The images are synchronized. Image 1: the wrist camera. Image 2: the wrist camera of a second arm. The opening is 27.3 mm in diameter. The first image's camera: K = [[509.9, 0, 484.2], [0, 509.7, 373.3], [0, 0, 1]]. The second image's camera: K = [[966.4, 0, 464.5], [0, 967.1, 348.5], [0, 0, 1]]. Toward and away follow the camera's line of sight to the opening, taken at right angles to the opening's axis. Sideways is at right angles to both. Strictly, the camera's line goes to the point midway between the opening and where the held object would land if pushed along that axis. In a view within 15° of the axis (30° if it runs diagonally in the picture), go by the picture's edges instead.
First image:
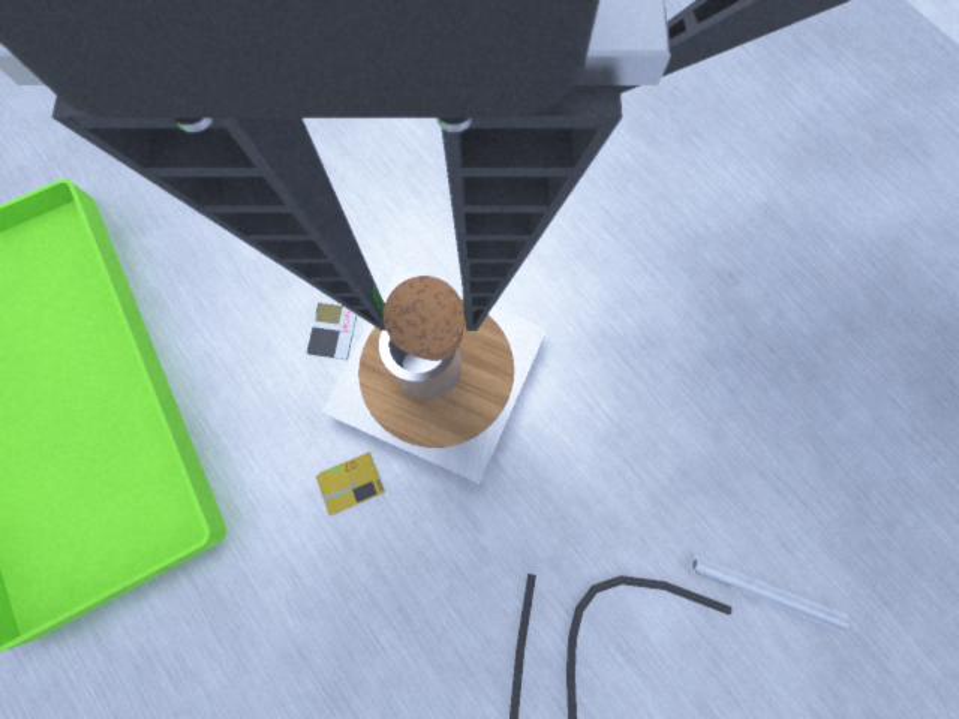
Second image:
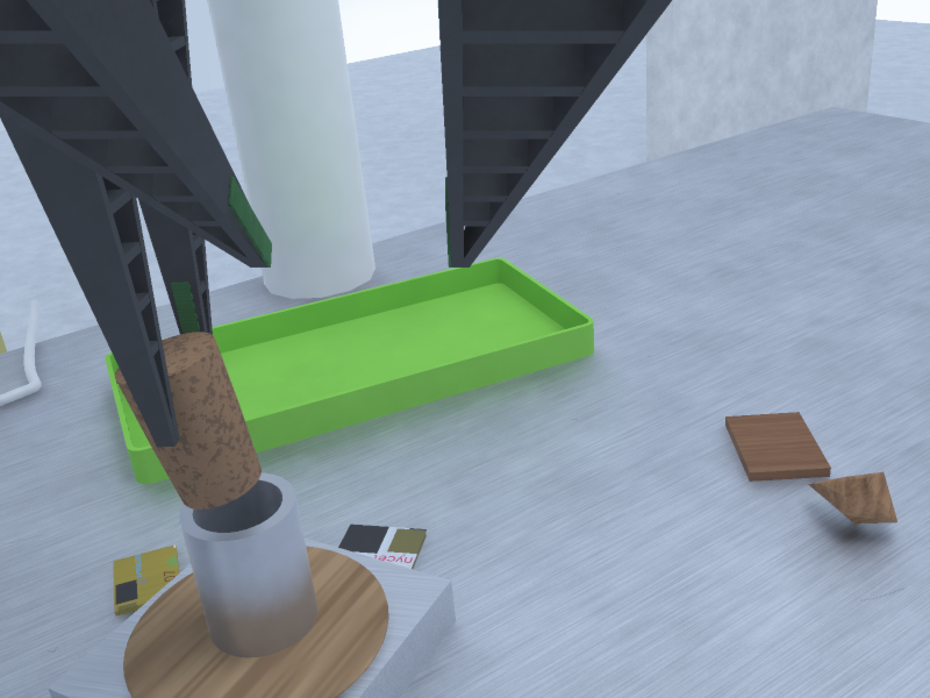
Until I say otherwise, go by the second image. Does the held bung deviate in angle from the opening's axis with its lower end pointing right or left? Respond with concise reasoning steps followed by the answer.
Lower end at [221, 483]
30 mm back along its center line: [183, 396]
If it were straight, that would be at [200, 393]
The difference has a component of 18.0 px left
At about 3.75 px/mm, that's 18.0 / 3.75 = 4.8 mm
Its top leans asin(4.8 / 30) = 9° that way, so its lower end points right
Final answer: Right

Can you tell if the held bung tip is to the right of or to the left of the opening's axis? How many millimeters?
3.1 mm left

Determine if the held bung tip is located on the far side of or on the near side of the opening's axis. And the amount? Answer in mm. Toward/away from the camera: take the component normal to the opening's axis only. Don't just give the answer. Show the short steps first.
The second image: lower end at [221, 483], opening at [237, 505]
The first image: lower end at [434, 333], opening at [418, 343]
Let g be the gap along the axis, d the offset away from the second image's camera, and s the offset to the right in the second image
s ≈ -3.1 mm
In the second image it looks 7.2 mm out along the axis: 0.84 g + 0.55 d = 7.2
In the first image it looks 8.1 mm across the axis (right is positive): -1.0 d + 0.02 s = 8.1
Solving: g = 13.9 mm, d = -8.2 mm
Final answer: 8.2 mm to the near side
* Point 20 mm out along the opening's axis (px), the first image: [412, 329]
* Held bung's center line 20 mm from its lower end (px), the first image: [430, 325]
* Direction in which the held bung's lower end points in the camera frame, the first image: [-0.01, 0.06, 1.00]
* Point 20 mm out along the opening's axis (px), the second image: [225, 449]
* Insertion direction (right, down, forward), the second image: [0.08, 0.89, 0.45]
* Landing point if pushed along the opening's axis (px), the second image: [231, 522]
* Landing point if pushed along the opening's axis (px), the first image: [437, 342]
